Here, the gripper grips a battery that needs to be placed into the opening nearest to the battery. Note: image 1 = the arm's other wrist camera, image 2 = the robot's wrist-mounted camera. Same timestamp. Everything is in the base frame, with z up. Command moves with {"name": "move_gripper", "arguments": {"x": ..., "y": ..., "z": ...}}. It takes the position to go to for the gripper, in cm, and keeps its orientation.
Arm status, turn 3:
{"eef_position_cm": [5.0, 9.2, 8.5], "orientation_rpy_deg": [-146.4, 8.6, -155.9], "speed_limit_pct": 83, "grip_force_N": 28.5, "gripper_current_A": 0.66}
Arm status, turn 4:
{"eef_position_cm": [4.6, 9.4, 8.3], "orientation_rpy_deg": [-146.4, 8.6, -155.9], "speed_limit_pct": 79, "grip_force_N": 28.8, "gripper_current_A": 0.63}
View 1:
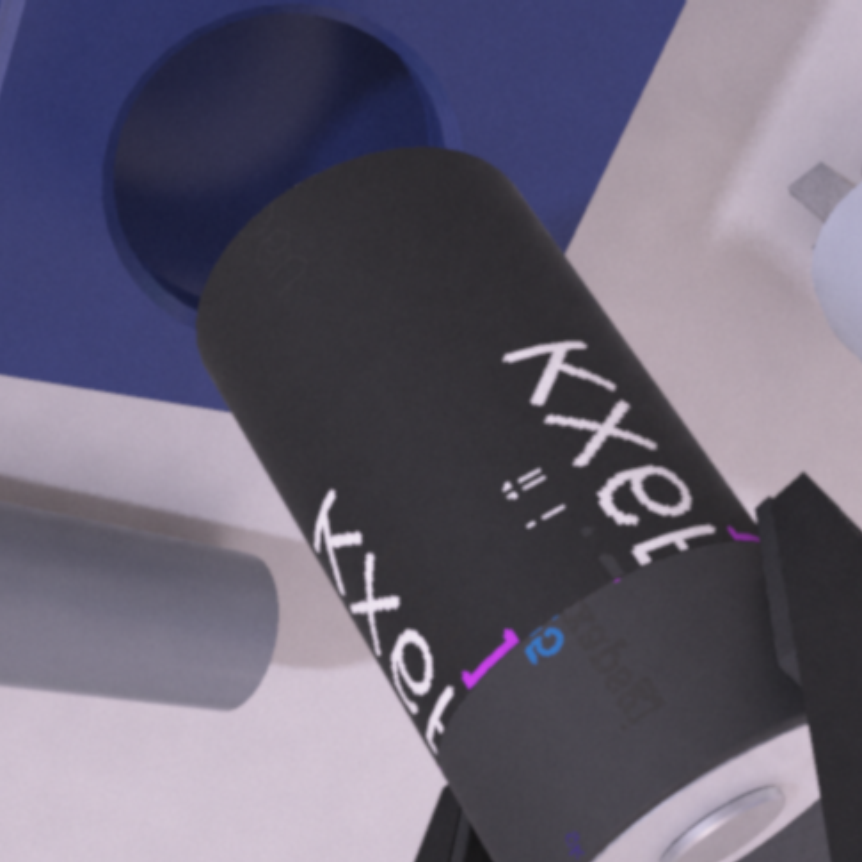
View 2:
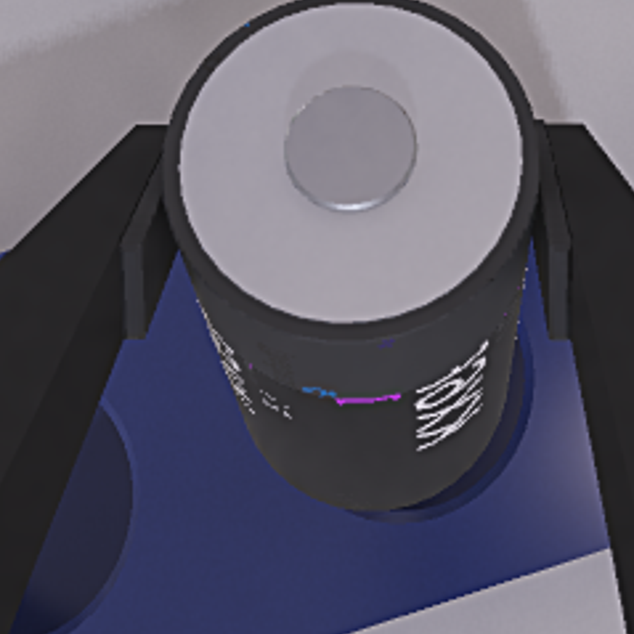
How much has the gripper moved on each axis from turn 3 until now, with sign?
[-0.4, 0.2, -0.2]
